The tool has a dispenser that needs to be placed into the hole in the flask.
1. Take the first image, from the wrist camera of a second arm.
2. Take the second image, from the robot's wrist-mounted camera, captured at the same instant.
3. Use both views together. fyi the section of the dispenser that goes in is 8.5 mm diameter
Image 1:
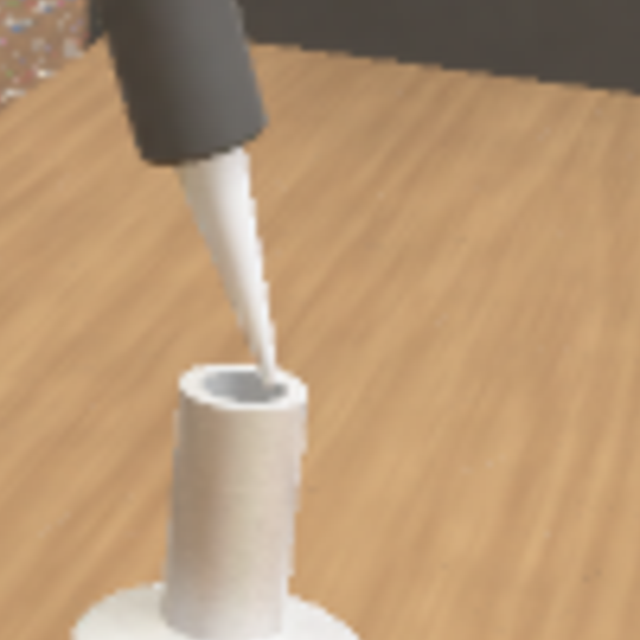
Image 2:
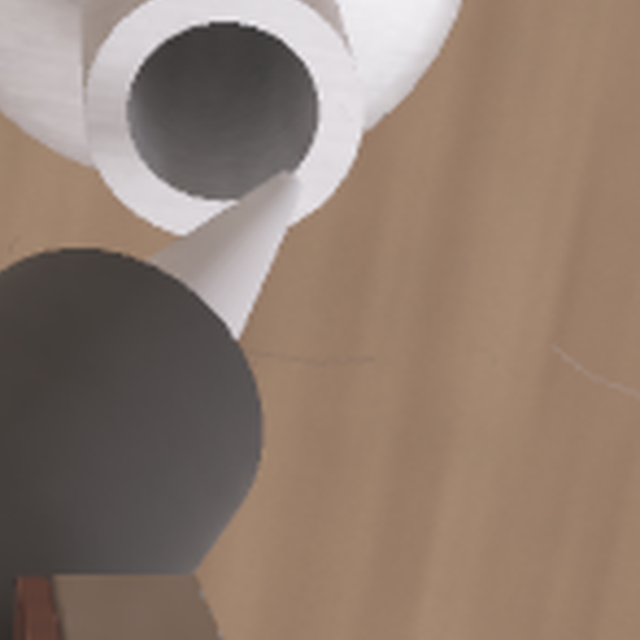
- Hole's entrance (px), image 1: (244, 386)
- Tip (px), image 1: (271, 383)
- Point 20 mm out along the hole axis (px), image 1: (259, 224)
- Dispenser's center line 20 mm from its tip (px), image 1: (226, 221)
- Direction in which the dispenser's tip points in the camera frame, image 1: [0.28, 0.93, 0.26]
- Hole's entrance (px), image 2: (222, 112)
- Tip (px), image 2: (287, 187)
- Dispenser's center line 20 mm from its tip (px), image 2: (170, 324)
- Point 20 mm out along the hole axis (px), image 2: (245, 256)
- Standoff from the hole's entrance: 2.2 mm
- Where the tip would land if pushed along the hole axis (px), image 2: (284, 172)
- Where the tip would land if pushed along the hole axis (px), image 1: (270, 400)
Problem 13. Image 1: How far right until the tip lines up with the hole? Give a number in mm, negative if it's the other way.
-3.2
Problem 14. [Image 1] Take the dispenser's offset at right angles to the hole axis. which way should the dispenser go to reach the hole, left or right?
left
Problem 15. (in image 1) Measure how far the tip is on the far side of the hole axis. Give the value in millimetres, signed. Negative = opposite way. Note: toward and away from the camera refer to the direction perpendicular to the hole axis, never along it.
-3.6
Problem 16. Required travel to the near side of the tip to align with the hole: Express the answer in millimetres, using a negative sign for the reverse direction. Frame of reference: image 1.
-3.6
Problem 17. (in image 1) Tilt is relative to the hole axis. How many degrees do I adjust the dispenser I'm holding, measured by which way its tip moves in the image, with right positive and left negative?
-20°
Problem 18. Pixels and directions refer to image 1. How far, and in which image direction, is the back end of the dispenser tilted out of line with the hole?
20° to the left
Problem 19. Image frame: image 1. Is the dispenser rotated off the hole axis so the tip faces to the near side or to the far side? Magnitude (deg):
2 degrees to the near side
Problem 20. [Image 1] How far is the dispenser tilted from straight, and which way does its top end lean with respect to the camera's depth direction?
2 degrees, top end away from the camera
